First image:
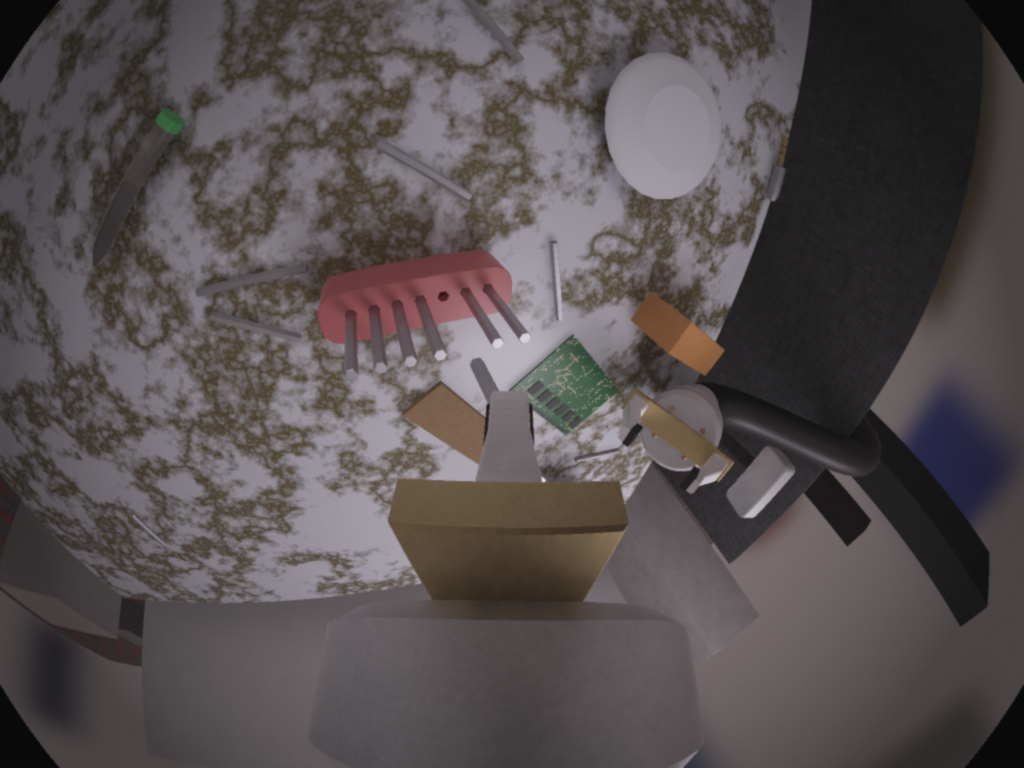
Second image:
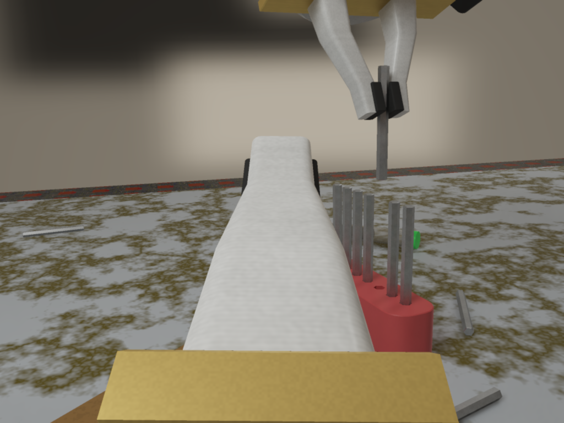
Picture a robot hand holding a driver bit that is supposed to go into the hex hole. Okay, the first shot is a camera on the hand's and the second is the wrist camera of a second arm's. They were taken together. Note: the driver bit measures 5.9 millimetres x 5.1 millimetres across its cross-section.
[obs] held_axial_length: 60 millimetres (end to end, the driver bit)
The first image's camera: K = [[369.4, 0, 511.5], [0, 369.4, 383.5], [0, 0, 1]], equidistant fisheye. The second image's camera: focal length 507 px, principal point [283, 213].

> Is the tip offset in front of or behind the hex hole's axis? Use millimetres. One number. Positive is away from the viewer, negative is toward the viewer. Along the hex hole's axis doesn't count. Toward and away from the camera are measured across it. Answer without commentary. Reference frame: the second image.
0.0

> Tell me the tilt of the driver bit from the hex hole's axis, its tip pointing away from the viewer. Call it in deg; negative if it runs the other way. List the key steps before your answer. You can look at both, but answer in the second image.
If it were straight, the driver bit would be seen about 81° from end-on
It's seen about 81° from end-on
Its rear end leans 81 - 81 = 0°
Answer: 0

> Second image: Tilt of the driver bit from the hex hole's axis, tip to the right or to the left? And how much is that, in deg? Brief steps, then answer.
Tip at [381, 179]
50 mm back along its center line: [383, 84]
If it were straight, that would be at [383, 84]
The difference has a component of 0.1 px to the left
At about 1.96 px/mm, that's 0.1 / 1.96 = 0.1 mm
Its rear end leans asin(0.1 / 50) = 0° that way
Answer: 0 deg
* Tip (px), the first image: [476, 362]
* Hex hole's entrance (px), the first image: [443, 296]
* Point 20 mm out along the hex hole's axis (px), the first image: [451, 313]
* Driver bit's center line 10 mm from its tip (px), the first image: [484, 378]
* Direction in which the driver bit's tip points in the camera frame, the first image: [-0.35, -0.60, 0.72]
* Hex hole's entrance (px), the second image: [379, 287]
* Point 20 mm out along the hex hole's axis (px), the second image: [380, 254]
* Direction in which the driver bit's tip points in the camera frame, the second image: [0.02, 0.97, 0.22]
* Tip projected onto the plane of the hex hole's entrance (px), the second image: [379, 287]
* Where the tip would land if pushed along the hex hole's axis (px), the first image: [443, 296]
